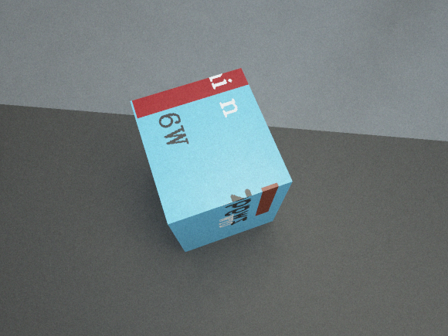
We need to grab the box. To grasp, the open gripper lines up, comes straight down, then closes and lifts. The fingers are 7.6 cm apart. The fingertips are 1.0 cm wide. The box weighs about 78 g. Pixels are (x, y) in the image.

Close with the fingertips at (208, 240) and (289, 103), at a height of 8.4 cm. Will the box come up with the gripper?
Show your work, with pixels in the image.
Way in: clear.
Between the pads: nothing. They close 0.7 cm short of it.
Answer: No.
